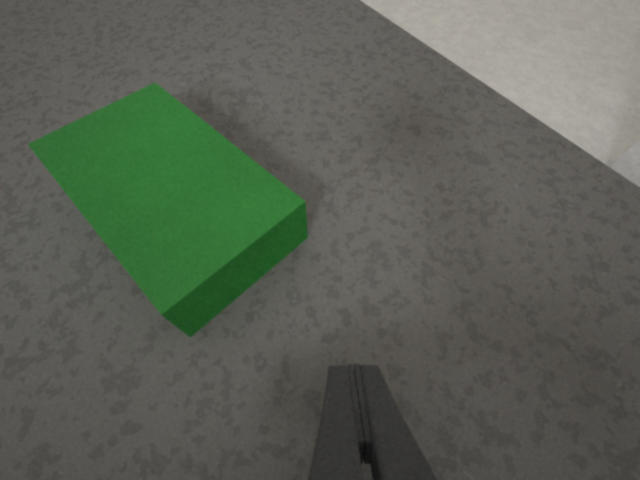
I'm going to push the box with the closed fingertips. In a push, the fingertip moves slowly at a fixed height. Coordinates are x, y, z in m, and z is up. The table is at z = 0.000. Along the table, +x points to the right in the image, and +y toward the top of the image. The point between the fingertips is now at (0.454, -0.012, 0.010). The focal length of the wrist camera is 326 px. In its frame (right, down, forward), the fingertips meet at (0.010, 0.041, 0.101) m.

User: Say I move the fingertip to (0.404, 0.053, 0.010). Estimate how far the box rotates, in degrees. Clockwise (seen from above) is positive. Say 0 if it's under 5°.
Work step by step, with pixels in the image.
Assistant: The push goes from (353, 373) to (226, 205).
In the image, it goes mostly up.
The center of mass is at (170, 191). Projected to the push's height, it's at (172, 196).
The push's line passes right of the center of mass.
Pushing up, right of the center of mass, turns it counterclockwise.
Answer: -9
